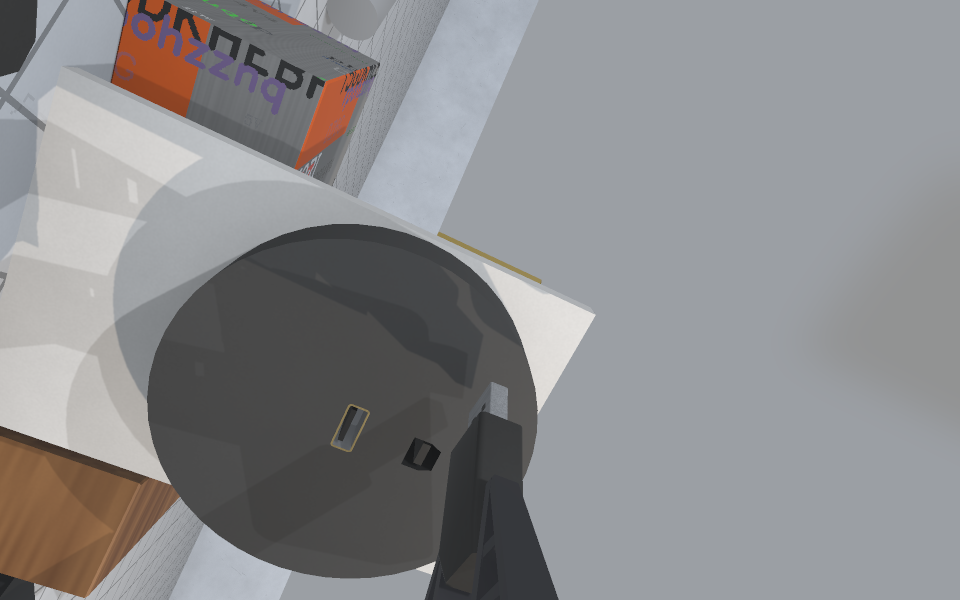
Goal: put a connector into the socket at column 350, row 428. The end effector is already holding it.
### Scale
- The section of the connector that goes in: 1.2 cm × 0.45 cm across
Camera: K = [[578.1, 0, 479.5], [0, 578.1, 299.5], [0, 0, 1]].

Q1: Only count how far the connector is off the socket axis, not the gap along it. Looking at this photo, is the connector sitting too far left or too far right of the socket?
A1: It's sitting too far right.
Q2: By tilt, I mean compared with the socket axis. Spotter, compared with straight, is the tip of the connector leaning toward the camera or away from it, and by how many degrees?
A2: Toward the camera, 17°
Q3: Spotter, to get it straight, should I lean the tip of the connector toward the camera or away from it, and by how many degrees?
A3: Away from the camera, 17°
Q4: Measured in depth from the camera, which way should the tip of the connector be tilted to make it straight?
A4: Away from the camera
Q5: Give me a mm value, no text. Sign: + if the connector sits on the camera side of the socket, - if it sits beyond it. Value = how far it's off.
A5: 14
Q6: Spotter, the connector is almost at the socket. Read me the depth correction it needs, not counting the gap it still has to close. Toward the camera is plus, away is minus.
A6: -14 mm
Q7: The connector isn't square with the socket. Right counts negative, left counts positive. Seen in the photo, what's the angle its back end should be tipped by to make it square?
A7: -4°
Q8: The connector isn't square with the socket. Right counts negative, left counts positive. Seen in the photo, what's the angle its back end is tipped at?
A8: 4°
